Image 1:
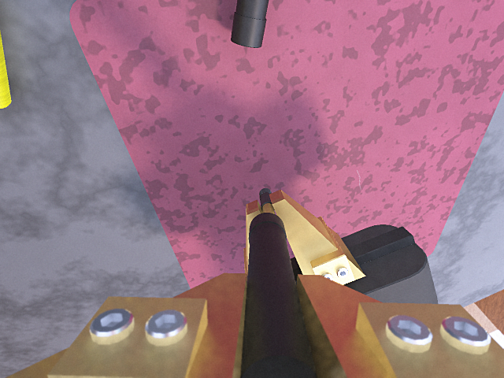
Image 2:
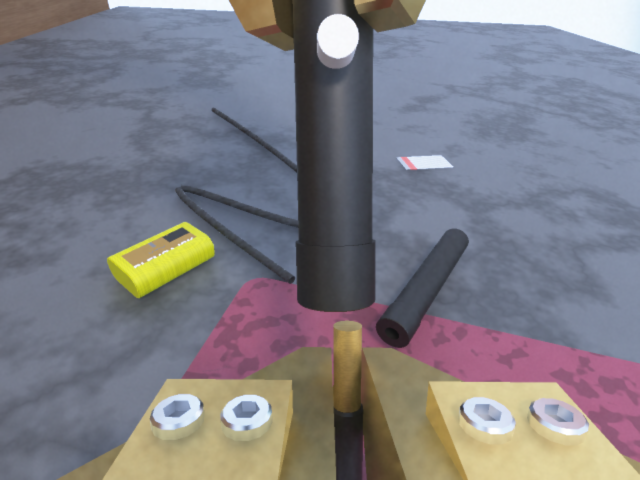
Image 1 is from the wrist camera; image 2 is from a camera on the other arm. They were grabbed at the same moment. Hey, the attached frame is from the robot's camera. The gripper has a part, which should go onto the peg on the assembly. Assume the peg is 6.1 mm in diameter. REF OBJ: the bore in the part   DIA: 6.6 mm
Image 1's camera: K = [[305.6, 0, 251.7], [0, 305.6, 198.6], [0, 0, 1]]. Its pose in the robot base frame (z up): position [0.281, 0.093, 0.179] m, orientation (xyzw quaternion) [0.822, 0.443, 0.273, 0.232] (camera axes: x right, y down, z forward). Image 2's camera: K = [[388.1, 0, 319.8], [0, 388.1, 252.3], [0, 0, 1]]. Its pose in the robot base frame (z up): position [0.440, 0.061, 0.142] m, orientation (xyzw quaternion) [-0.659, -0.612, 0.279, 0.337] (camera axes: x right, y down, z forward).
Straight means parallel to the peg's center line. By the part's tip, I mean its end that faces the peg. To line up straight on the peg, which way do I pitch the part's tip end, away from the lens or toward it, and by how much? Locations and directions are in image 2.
Away from the lens, 2°
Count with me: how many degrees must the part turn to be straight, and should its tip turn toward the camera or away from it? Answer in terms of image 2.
2 degrees, away from the camera.
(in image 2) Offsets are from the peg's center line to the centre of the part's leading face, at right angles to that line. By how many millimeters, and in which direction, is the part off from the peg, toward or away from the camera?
1 mm toward the camera
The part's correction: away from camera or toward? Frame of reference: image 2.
Away from the camera.
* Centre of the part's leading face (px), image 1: (266, 228)
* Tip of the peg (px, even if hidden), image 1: (270, 220)
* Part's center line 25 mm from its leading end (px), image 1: (268, 251)
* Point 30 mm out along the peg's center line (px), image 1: (275, 247)
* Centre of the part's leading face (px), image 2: (336, 300)
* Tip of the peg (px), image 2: (347, 325)
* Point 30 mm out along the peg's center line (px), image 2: (349, 182)
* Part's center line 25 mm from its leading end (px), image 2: (334, 177)
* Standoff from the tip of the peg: 6 mm
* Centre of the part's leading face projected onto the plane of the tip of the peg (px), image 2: (336, 327)
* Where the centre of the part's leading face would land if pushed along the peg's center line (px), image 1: (266, 224)
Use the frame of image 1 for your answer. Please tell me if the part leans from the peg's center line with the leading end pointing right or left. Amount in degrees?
1° right
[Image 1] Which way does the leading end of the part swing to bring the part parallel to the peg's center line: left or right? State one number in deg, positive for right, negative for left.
-1
